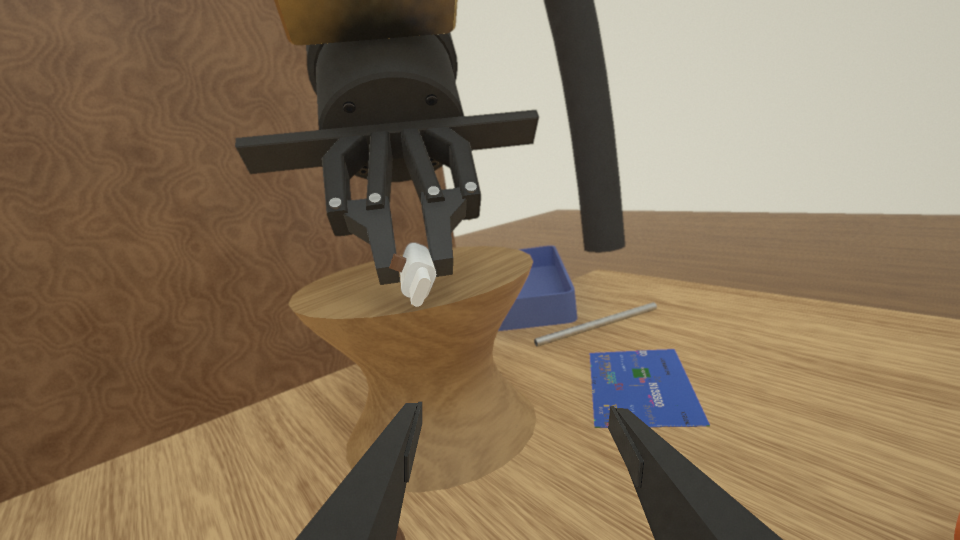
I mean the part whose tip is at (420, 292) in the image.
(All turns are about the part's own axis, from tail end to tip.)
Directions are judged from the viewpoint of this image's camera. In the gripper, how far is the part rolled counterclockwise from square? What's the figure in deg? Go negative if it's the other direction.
-29.3
